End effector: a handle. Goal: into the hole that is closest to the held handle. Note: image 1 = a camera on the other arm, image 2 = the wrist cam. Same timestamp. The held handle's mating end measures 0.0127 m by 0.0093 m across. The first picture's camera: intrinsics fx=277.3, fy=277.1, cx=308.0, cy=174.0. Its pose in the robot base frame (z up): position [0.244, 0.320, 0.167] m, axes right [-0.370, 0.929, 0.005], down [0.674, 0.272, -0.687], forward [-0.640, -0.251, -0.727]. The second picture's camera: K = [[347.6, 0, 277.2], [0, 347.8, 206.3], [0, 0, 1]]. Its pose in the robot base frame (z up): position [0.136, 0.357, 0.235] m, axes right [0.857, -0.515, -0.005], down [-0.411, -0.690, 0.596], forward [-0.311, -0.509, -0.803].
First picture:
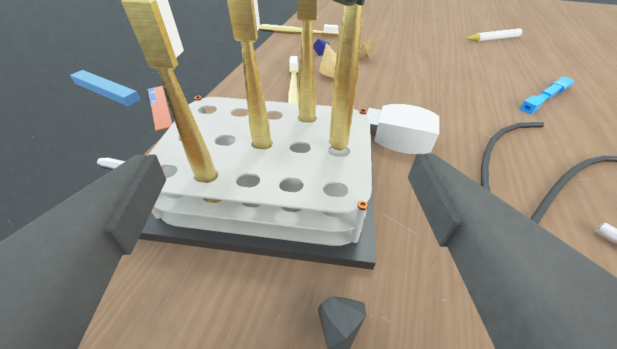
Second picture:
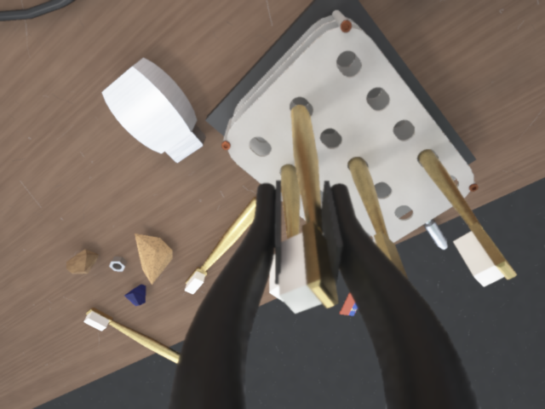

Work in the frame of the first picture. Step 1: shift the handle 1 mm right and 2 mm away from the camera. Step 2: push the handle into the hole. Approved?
Not yet. That move goes the wrong way. Turn the handle 14° counterclockwise, as seen from its tail end. Move the handle 1 mm right and 2 mm toward the camera. Then slide it straight in.

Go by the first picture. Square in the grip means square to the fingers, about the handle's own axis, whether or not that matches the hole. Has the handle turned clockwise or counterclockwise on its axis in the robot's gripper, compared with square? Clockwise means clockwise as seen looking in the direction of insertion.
Counterclockwise

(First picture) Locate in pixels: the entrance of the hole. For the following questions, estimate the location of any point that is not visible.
(339, 150)

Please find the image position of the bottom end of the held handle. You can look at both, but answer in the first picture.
(338, 147)

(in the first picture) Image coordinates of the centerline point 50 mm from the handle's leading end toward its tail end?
(346, 75)

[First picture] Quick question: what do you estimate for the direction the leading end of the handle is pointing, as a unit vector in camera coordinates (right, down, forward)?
[-0.01, 0.69, 0.73]

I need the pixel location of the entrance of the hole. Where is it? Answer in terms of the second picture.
(301, 108)

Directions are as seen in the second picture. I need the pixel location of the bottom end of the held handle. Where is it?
(300, 112)

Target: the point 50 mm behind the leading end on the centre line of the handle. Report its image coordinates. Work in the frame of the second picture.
(305, 155)

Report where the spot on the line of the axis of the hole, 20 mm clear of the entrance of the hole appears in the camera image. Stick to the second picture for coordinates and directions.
(303, 123)

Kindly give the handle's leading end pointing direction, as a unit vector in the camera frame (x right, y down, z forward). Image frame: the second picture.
[0.01, -0.60, 0.80]

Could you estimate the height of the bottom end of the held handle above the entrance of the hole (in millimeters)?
2 mm

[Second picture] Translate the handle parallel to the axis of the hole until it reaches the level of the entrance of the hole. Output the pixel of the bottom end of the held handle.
(300, 111)

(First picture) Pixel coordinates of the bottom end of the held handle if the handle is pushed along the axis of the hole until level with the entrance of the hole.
(337, 149)
